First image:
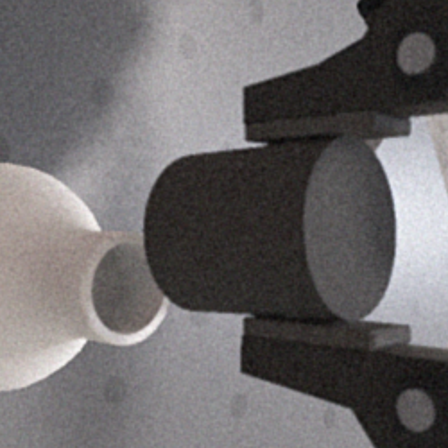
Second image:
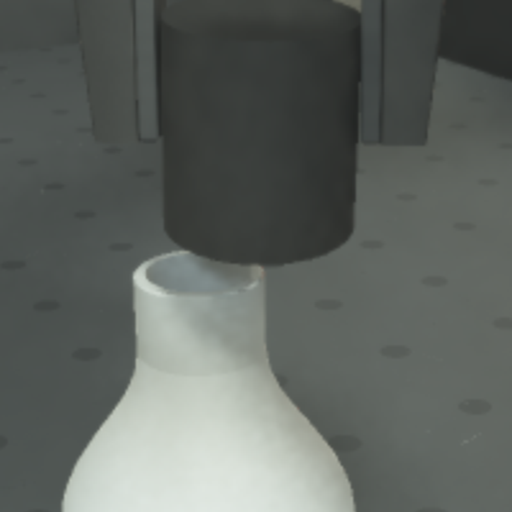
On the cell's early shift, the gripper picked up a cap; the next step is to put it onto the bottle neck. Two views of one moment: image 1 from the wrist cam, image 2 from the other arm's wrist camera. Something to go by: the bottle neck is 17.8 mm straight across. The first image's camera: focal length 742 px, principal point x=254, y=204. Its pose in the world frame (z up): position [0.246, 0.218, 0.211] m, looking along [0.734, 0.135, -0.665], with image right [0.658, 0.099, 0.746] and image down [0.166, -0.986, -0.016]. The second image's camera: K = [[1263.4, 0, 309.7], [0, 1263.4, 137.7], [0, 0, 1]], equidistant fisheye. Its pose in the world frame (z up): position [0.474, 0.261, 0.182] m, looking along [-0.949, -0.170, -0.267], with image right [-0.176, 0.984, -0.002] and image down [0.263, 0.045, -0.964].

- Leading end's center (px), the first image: x=198, y=232
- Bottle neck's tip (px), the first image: x=130, y=288
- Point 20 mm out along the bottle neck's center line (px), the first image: x=221, y=296
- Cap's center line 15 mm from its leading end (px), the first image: x=277, y=230
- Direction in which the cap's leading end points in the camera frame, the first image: [-0.79, 0.05, 0.61]
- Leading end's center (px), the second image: x=258, y=225
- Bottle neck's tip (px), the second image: x=198, y=271
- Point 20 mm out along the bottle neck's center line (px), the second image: x=194, y=128
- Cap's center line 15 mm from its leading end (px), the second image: x=260, y=114
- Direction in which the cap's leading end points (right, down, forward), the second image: [-0.03, 0.94, 0.34]
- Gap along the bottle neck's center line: 9.0 mm
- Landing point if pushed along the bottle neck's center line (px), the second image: x=259, y=290
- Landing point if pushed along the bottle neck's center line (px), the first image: x=160, y=232

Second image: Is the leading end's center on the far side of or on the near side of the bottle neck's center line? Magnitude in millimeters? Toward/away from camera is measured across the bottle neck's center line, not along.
7.0 mm to the near side

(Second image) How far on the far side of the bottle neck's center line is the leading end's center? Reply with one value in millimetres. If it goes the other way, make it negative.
-7.0

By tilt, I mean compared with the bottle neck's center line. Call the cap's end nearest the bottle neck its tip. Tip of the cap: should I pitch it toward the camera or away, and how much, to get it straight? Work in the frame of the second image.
Toward, 4°

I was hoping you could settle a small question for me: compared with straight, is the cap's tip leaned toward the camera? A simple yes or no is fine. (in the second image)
No

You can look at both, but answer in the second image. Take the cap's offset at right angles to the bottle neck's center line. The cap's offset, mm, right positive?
8.0 mm

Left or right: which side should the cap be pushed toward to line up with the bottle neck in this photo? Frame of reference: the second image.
left
